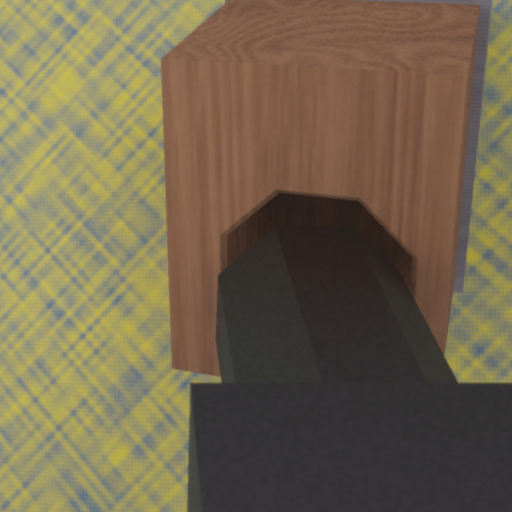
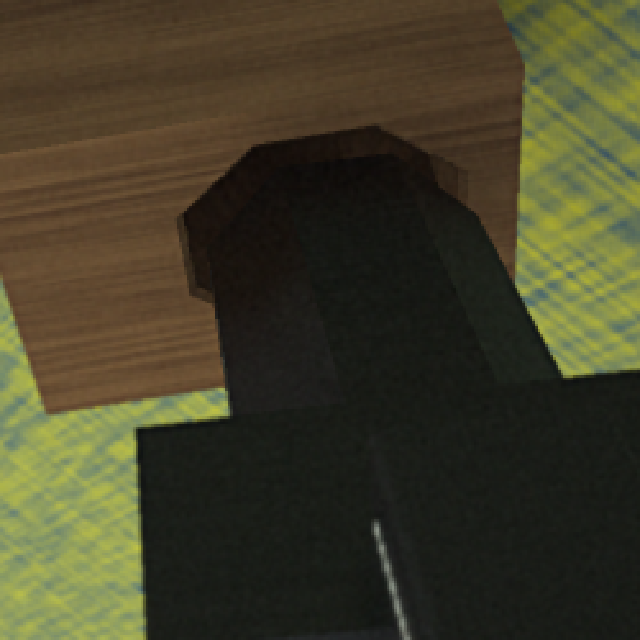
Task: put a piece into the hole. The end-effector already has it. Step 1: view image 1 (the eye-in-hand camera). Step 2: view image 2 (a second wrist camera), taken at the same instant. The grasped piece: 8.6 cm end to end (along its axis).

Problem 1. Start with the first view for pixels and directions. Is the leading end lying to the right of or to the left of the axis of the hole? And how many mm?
Right, 0.4 mm
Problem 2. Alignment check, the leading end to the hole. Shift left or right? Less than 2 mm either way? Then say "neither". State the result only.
neither
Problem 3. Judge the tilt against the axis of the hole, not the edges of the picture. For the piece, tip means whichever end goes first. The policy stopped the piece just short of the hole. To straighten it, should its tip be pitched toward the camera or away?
Its tip should be pitched toward the camera.
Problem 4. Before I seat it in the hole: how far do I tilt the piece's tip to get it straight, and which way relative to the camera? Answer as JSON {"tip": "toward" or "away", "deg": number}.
{"tip": "toward", "deg": 6}
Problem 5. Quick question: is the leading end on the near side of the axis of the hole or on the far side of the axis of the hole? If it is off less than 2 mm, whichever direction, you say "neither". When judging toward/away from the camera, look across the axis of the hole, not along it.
neither
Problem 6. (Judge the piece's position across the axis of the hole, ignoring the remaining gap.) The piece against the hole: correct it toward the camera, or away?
toward the camera
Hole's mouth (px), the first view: (314, 282)
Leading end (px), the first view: (307, 307)
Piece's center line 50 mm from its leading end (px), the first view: (366, 493)
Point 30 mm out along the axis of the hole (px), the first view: (280, 368)
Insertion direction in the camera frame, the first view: [0.34, -0.38, 0.86]
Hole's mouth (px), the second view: (324, 235)
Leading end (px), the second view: (345, 279)
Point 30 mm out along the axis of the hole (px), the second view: (373, 432)
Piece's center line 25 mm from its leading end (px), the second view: (383, 396)
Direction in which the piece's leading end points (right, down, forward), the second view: [0.00, -0.38, 0.92]
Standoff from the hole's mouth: 7.7 mm
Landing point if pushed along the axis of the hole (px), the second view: (333, 233)
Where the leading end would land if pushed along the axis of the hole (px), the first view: (315, 287)
